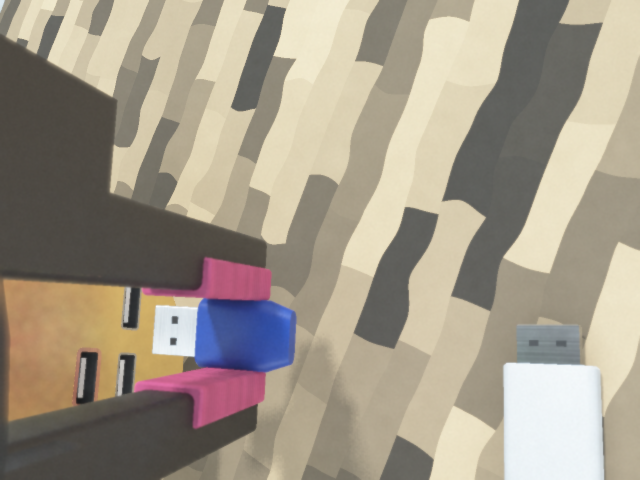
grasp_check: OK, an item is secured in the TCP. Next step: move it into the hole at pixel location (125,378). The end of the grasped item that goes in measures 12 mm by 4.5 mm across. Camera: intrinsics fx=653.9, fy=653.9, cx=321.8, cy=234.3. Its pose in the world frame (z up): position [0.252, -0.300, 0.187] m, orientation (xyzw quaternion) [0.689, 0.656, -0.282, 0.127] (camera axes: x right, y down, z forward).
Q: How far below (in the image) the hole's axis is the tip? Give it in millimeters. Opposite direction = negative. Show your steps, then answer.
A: Tip at (157, 329), hole at (125, 378)
Gap along the axis ≈ 14.2 mm
Pushed straight in, it lands at (120, 330)
Its miss has a component of 48.0 px up in the image
Scale that way ≈ 3.85 px/mm
Offset = 48.0 / 3.85 = 12.5 mm
Answer: -12.5

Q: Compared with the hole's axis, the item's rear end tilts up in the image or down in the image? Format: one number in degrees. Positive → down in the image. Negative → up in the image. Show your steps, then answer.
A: Tip at (157, 329)
30 mm back along its center line: (270, 336)
If it were straight, that would be at (249, 325)
The difference has a component of 9.9 px down in the image
At about 4.3 px/mm, that's 9.9 / 4.3 = 2.3 mm
Its rear end leans asin(2.3 / 30) = 4° that way, so its tip points up in the image
Answer: 4

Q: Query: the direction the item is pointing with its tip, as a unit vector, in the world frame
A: [-0.06, -0.94, 0.34]

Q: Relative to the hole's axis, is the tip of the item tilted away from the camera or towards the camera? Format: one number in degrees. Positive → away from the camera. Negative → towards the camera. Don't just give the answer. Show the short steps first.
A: If it were straight, the item would be seen about 42° from end-on
It's seen about 62° from end-on
Its rear end leans 62 - 42 = 20° away from the camera, so its tip points towards the camera
Answer: -20

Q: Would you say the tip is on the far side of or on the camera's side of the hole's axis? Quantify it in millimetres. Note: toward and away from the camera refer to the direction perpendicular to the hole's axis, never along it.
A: 2.3 mm to the camera's side

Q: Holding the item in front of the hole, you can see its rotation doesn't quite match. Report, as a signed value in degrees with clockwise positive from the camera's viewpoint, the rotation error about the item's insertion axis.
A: -6 degrees

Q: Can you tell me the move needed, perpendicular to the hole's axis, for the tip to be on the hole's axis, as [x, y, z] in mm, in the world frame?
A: [12.3, 0.0, -3.0]

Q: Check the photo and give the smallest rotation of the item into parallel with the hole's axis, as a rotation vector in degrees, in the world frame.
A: [20, 0, 3]
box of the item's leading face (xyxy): [151, 305, 163, 353]
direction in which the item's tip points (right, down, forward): [-0.97, -0.02, 0.25]
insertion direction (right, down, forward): [-0.83, 0.11, 0.55]
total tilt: 20°
